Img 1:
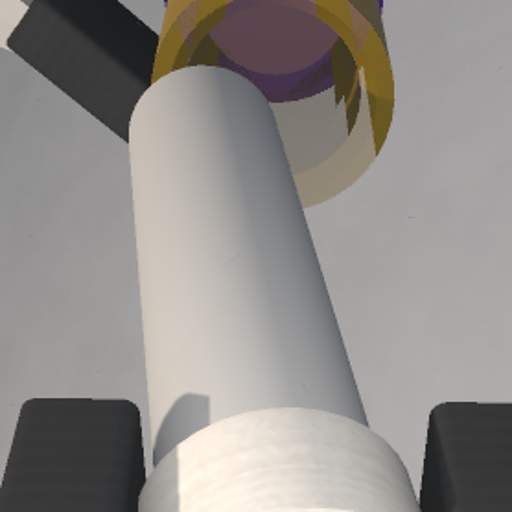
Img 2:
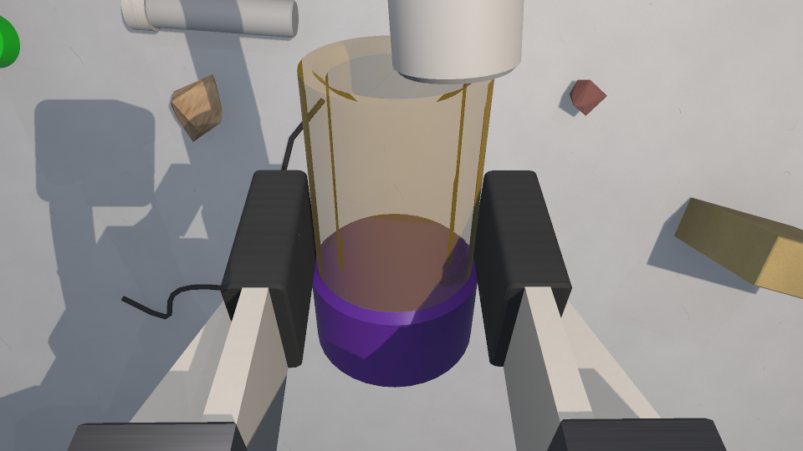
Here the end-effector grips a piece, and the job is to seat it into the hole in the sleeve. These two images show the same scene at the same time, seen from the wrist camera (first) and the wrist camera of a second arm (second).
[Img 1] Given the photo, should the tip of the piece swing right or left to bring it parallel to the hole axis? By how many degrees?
7° right

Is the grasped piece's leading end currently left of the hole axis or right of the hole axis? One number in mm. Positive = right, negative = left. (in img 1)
-9

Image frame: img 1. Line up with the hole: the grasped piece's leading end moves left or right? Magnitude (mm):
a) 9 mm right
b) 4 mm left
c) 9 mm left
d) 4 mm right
a

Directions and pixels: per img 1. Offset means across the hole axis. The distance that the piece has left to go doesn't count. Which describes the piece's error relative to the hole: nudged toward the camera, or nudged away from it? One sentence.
It's nudged away from the camera.
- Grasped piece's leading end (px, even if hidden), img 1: [203, 135]
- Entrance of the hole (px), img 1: [273, 101]
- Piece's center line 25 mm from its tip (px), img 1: [220, 225]
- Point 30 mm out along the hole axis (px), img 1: [272, 206]
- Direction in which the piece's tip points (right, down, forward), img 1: [-0.16, -0.65, 0.75]
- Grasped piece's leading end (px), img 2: [456, 67]
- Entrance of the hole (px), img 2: [396, 65]
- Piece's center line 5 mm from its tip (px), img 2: [455, 34]
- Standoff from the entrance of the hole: 1 mm
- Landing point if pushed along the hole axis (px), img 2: [455, 75]
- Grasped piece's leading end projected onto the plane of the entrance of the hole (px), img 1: [203, 132]

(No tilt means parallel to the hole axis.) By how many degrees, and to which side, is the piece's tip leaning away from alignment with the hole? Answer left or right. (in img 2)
5 degrees, right

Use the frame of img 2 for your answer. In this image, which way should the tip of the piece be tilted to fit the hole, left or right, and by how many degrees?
Left, 5 degrees
